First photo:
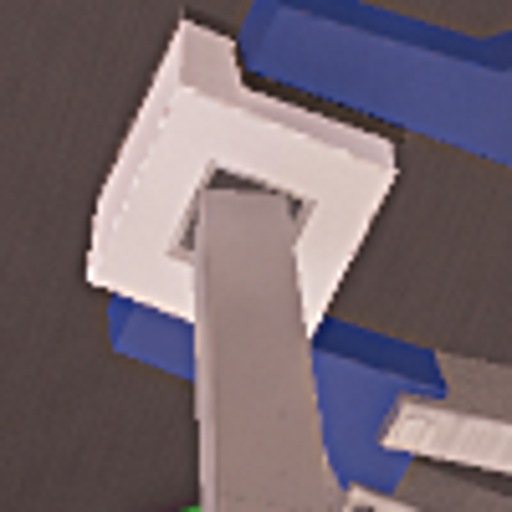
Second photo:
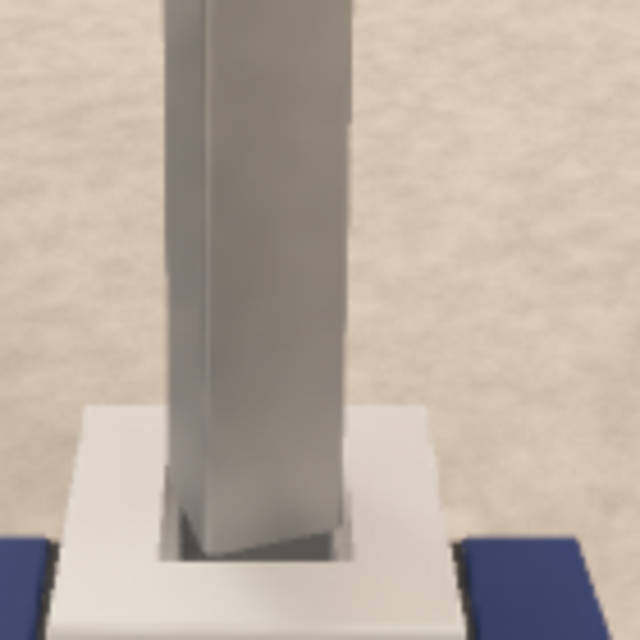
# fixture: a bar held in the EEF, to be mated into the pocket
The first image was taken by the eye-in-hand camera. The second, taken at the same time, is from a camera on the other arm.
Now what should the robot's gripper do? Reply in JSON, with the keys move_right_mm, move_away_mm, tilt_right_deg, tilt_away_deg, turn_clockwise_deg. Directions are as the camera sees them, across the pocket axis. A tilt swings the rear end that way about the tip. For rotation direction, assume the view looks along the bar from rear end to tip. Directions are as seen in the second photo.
{"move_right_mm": 0.2, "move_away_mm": 0.0, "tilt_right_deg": 0, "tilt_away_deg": 2, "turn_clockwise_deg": 18}
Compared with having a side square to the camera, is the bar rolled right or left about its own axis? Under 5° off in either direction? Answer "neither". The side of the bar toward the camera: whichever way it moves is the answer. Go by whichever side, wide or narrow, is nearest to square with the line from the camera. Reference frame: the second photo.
right
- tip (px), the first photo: [239, 231]
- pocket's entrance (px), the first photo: [240, 228]
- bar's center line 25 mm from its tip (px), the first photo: [249, 341]
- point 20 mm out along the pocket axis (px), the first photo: [241, 312]
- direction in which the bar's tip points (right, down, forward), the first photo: [-0.08, -0.39, 0.92]
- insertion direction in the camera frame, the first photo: [-0.05, -0.38, 0.92]
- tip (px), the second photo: [253, 498]
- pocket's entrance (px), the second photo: [256, 503]
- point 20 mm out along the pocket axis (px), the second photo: [256, 239]
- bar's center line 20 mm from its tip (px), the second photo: [254, 239]
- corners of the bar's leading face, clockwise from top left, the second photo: [165, 471], [296, 446], [345, 528], [205, 557]
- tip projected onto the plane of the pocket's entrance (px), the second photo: [253, 503]
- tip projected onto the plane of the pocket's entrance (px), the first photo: [239, 229]
